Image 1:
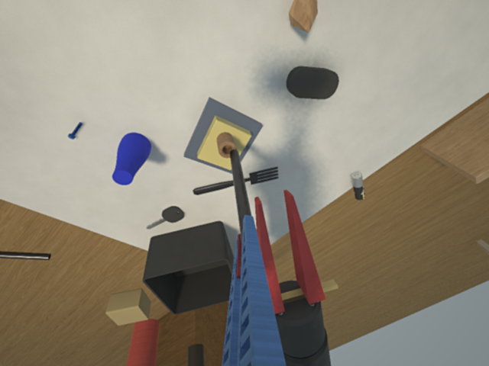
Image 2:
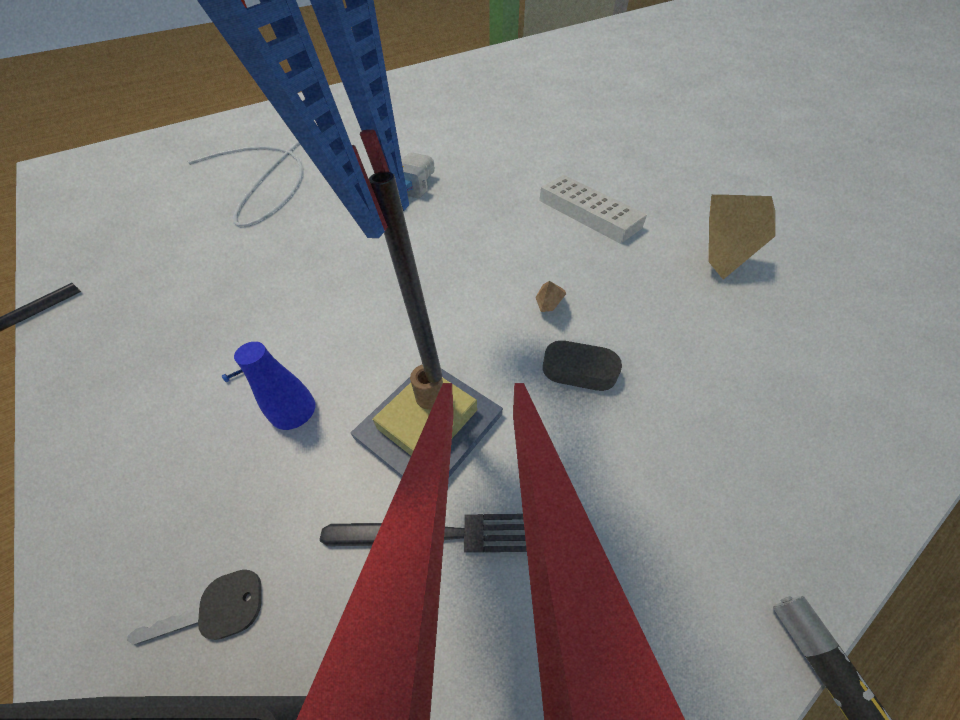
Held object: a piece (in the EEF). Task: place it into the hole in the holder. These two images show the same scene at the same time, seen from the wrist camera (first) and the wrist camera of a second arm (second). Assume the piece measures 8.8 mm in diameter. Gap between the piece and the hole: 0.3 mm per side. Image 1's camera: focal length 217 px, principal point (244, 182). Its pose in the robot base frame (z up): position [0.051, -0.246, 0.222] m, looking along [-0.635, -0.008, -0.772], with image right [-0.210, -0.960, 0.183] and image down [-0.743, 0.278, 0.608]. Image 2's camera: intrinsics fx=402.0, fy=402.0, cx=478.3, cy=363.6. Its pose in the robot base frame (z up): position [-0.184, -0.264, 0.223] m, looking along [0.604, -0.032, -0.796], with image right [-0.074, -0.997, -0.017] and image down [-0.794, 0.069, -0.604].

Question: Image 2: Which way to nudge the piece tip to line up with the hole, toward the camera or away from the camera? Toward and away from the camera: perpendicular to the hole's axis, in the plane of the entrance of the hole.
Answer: Away

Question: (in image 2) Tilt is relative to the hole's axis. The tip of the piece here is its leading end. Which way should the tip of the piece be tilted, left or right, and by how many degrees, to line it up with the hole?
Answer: Left, 2.9 degrees

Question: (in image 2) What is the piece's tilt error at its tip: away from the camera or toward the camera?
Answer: The tip is off by 2.4° toward the camera.

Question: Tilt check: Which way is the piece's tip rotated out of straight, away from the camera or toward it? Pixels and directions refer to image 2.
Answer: The tip is rotated 2.4° toward the camera.

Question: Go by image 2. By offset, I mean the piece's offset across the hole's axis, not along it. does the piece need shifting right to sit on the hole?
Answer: no

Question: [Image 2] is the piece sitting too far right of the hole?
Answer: yes
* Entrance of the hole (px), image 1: (227, 150)
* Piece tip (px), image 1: (234, 153)
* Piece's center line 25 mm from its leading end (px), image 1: (236, 168)
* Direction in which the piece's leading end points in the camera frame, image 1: [-0.12, -0.60, 0.79]
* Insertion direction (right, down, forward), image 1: [-0.18, -0.61, 0.77]
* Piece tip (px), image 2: (434, 375)
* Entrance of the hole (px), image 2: (425, 375)
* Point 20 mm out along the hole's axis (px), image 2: (421, 353)
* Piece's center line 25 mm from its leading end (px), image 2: (426, 345)
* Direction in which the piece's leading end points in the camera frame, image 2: [0.08, 0.63, 0.78]
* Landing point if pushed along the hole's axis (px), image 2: (435, 379)
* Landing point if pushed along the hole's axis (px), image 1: (233, 151)

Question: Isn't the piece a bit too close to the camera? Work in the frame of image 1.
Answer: No

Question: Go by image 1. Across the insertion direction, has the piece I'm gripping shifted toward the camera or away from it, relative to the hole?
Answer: It has shifted away from the camera.
